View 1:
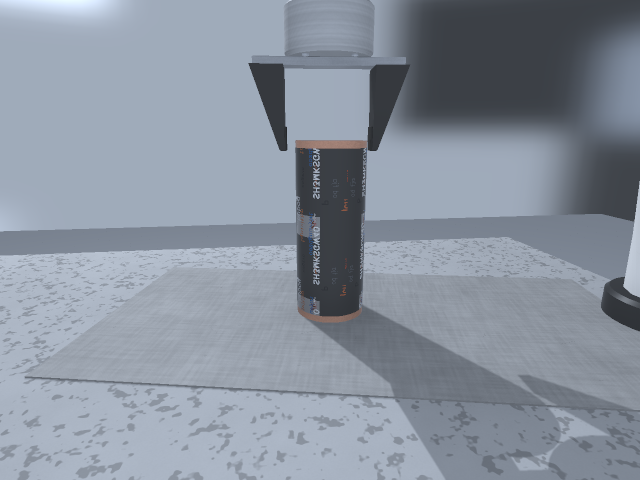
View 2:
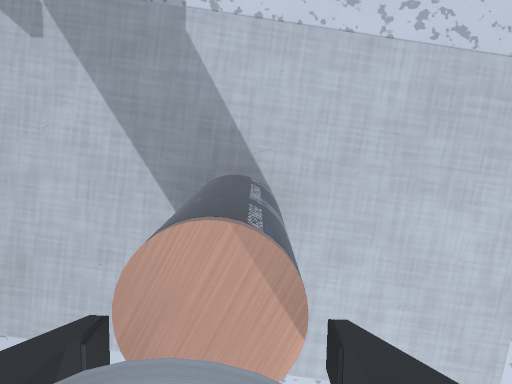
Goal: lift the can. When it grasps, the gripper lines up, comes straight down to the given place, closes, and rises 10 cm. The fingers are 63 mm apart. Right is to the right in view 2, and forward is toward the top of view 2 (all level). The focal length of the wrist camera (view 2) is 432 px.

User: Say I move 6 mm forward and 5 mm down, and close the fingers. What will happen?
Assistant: It's held firmly, and lifts cleanly.

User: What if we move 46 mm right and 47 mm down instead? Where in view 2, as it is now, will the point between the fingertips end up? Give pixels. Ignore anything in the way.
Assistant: (343, 286)

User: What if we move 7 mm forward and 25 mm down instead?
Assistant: (224, 287)

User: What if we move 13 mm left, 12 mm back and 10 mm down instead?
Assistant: (179, 362)
